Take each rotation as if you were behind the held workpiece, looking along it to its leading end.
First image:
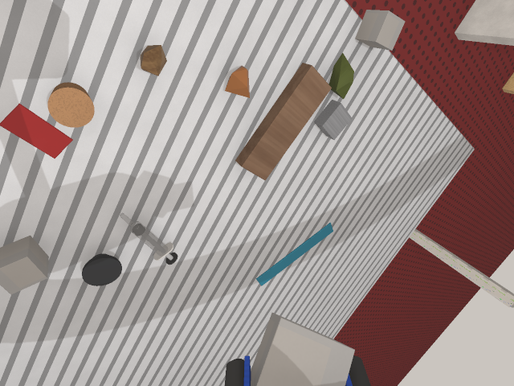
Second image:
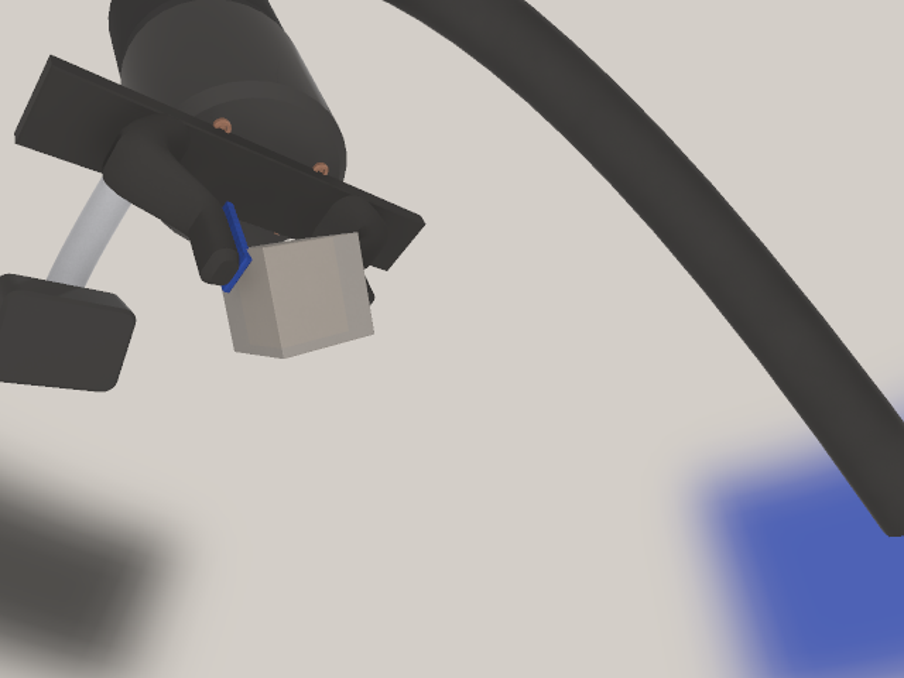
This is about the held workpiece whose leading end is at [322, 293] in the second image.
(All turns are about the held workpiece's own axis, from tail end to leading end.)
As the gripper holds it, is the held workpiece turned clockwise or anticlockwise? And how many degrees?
Clockwise, 24°
